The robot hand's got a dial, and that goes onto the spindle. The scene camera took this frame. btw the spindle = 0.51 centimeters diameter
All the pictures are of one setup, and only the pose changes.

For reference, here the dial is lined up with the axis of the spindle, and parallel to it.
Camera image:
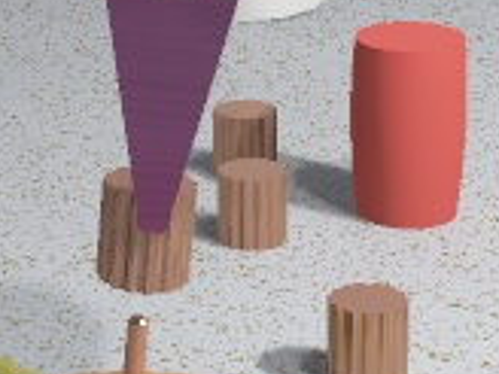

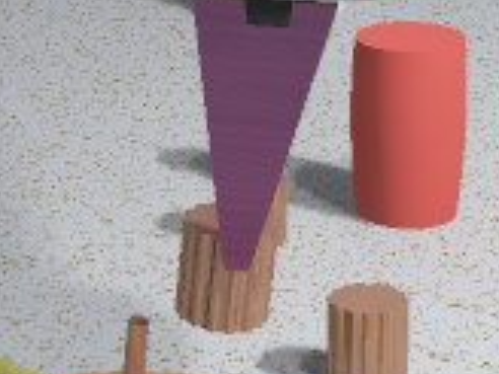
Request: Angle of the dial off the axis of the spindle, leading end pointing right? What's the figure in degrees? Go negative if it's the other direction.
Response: -0.6

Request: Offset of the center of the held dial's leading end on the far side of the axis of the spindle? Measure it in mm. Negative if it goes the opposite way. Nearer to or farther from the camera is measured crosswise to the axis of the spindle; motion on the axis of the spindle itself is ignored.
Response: -0.5
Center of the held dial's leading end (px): (221, 312)

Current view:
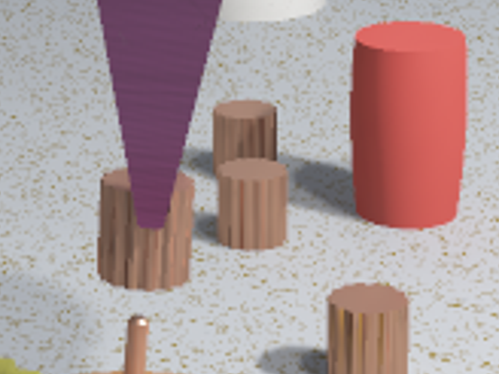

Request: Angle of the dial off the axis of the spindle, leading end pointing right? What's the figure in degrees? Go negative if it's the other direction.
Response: 2.1

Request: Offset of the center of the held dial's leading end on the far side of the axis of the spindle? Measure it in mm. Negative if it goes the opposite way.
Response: 3.6
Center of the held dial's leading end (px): (143, 275)

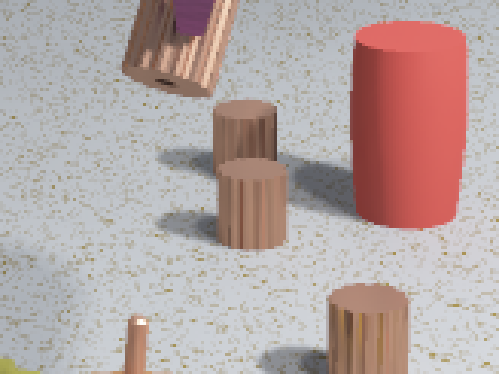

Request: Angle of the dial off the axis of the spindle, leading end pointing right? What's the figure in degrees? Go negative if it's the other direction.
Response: -11.0

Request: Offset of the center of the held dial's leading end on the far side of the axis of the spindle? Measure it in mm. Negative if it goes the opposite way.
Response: 0.2
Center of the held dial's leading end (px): (166, 82)

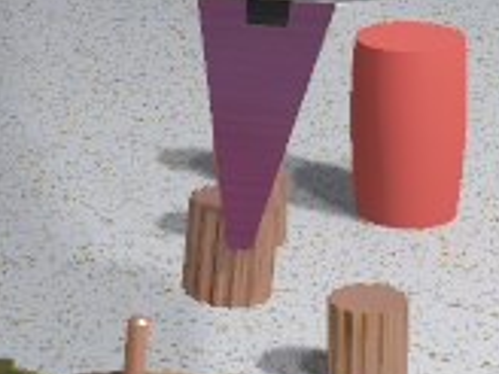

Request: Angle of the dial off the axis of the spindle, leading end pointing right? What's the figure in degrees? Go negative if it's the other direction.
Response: 0.0

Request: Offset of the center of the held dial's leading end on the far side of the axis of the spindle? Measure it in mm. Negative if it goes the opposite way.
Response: 20.5
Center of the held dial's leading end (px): (226, 290)

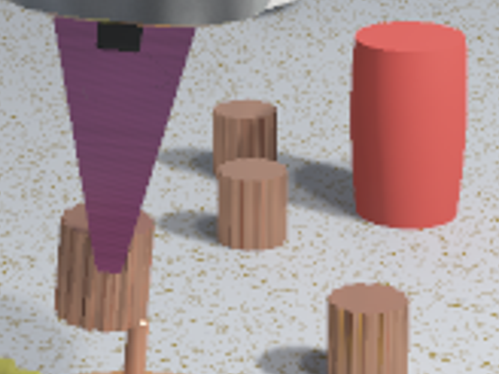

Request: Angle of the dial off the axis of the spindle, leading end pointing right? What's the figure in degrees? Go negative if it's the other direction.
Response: 0.1
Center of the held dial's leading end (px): (100, 312)

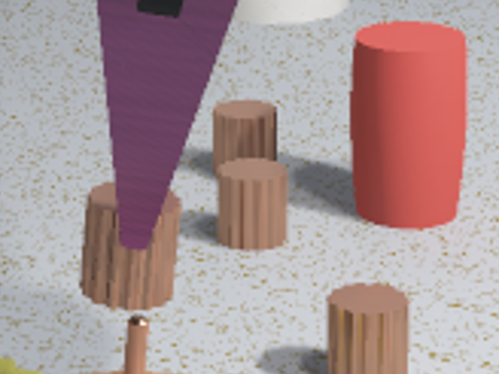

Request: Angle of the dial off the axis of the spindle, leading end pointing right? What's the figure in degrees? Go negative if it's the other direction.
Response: -0.3

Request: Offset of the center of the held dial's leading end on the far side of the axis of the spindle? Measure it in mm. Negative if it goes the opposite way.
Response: 0.2
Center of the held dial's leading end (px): (126, 290)

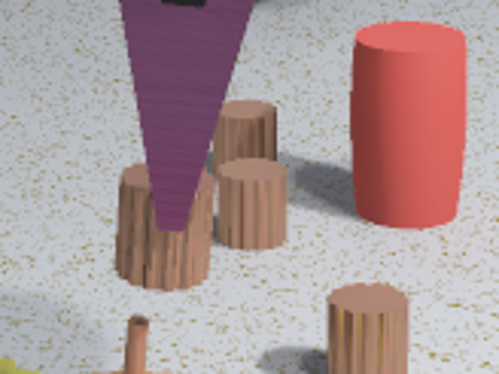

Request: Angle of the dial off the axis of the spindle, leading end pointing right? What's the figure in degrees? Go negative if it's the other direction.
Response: 0.9

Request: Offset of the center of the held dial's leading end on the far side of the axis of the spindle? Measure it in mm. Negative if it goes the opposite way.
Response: -2.8
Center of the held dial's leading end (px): (161, 271)
